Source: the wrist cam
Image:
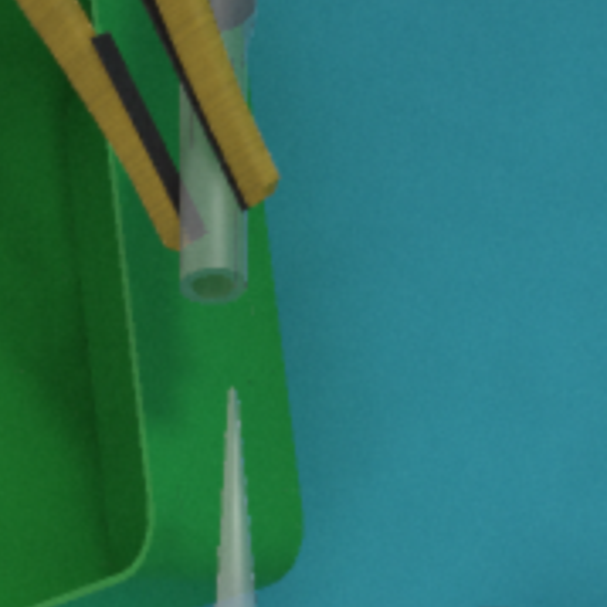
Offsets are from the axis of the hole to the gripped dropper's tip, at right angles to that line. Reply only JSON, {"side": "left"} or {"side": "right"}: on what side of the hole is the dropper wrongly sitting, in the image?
{"side": "right"}
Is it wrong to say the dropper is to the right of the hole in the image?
No
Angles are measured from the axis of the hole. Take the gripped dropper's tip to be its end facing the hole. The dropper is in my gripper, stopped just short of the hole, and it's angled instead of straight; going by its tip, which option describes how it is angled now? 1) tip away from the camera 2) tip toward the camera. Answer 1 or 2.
1
